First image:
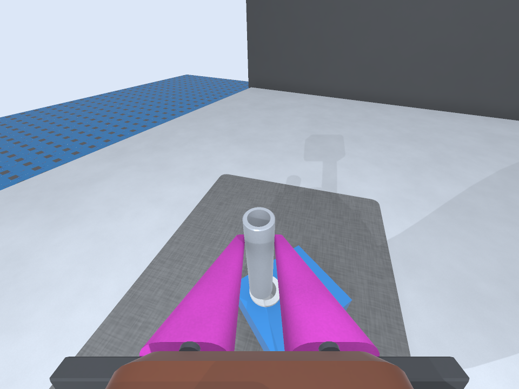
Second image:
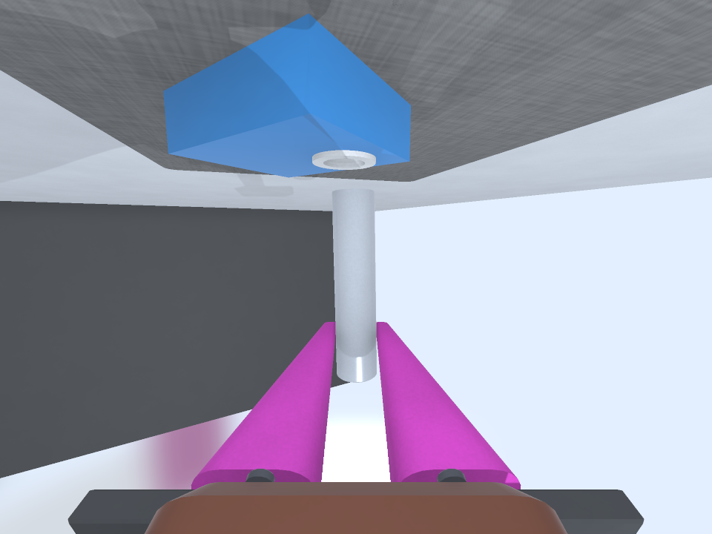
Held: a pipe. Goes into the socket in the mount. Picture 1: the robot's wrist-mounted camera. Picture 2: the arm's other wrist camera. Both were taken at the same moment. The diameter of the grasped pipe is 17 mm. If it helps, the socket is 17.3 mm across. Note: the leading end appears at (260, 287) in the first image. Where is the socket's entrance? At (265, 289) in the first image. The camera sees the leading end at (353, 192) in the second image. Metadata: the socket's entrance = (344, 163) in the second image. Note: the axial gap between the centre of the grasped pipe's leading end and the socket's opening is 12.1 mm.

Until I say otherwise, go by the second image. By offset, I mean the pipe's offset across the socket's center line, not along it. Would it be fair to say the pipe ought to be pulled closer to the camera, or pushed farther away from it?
pushed

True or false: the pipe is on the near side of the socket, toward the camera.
True

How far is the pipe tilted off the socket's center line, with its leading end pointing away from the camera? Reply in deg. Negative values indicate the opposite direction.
1.7
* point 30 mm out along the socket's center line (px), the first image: (266, 268)
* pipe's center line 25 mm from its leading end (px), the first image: (260, 269)
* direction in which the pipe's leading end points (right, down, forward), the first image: [0.02, 0.76, 0.65]
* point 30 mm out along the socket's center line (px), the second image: (344, 236)
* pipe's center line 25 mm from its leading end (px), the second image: (354, 254)
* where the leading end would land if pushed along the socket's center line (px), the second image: (353, 160)
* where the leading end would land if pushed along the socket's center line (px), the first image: (260, 295)

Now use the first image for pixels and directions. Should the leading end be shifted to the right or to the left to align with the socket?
right

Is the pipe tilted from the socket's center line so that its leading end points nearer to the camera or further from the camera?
further
